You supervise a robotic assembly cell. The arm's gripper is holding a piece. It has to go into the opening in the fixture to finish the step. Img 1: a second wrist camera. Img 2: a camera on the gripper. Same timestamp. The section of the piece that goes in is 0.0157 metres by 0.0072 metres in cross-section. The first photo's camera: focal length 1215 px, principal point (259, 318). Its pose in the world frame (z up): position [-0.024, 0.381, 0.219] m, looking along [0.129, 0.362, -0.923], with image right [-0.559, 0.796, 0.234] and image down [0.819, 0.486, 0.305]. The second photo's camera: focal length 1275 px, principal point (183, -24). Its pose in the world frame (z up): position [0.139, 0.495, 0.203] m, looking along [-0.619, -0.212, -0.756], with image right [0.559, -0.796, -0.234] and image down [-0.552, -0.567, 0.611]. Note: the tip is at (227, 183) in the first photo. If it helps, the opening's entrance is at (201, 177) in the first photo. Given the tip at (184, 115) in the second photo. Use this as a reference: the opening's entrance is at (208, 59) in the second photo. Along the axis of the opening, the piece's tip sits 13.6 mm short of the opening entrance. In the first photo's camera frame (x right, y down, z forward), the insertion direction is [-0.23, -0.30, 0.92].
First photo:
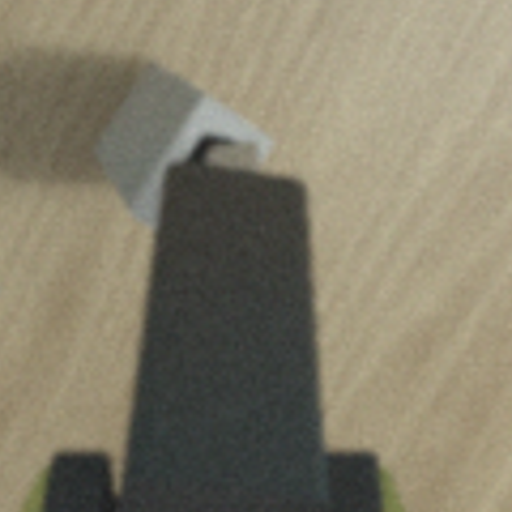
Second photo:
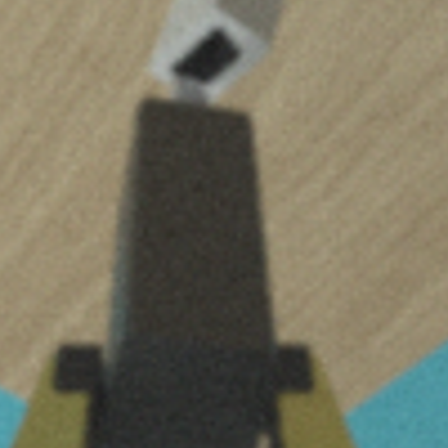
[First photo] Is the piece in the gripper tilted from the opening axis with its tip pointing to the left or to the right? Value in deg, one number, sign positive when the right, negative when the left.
13

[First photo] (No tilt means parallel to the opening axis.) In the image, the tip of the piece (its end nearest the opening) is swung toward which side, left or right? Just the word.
right

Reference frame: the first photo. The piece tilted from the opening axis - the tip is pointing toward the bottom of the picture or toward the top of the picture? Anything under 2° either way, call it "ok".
Up

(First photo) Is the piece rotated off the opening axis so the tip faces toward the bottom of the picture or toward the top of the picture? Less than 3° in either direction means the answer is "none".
Up

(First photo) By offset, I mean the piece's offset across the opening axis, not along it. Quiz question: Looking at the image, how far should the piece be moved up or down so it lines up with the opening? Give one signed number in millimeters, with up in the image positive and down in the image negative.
-1.7 mm

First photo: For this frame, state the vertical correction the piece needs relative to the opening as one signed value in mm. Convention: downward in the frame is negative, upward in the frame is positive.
-1.7 mm

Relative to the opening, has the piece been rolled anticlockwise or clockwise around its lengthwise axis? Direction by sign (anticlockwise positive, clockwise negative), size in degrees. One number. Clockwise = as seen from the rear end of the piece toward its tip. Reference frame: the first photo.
27

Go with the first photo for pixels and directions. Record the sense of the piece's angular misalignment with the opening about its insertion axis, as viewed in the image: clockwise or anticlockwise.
anticlockwise
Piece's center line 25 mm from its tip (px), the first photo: (223, 276)
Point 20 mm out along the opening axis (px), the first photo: (228, 204)
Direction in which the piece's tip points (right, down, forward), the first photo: [0.00, -0.58, 0.82]
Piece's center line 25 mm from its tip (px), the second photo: (185, 190)
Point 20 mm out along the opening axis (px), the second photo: (183, 135)
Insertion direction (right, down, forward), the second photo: [0.23, -0.61, 0.76]
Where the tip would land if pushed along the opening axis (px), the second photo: (201, 65)
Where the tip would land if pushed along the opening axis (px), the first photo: (209, 166)
